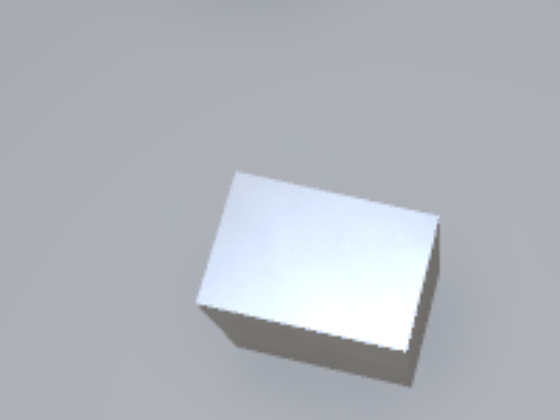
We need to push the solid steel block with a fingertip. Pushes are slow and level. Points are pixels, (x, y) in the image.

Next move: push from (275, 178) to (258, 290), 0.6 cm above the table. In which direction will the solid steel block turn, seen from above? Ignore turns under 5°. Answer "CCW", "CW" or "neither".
CCW

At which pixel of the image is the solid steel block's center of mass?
(330, 287)

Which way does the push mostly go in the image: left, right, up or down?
down
